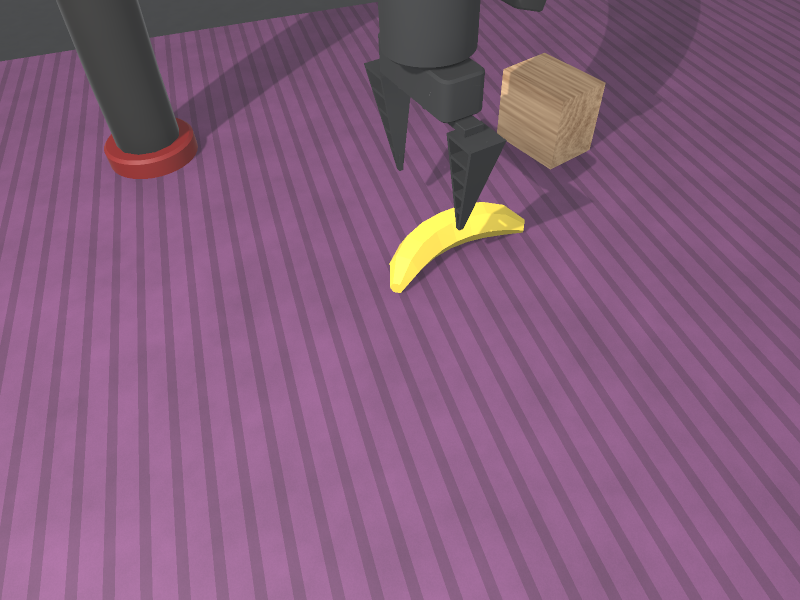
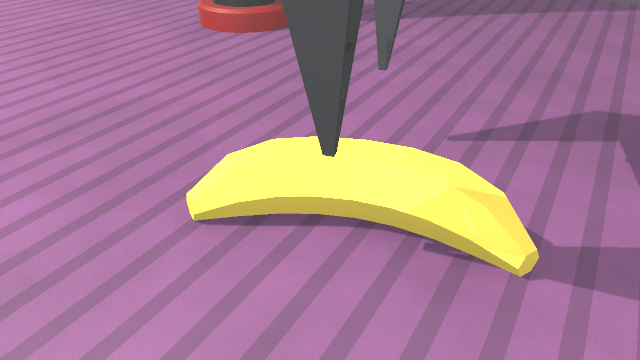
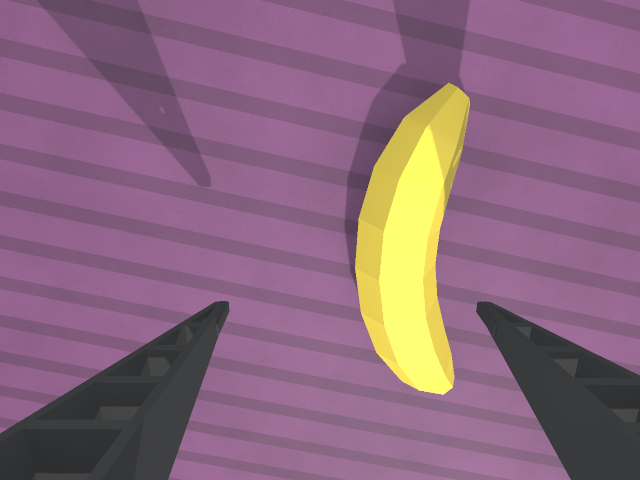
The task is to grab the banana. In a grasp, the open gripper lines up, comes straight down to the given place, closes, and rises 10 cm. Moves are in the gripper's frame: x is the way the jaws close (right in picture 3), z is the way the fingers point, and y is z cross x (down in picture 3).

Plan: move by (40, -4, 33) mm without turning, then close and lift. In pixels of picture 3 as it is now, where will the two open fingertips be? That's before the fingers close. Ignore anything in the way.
(336, 263) and (544, 263)

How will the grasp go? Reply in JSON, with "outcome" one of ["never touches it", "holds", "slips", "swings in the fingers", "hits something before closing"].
{"outcome": "holds"}

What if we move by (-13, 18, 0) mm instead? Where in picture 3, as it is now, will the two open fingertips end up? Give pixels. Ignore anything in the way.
(199, 350) and (437, 351)

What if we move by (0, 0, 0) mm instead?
(229, 305) and (476, 306)

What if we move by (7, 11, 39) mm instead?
(264, 288) and (460, 288)

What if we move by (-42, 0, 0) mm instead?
(113, 306) and (359, 306)
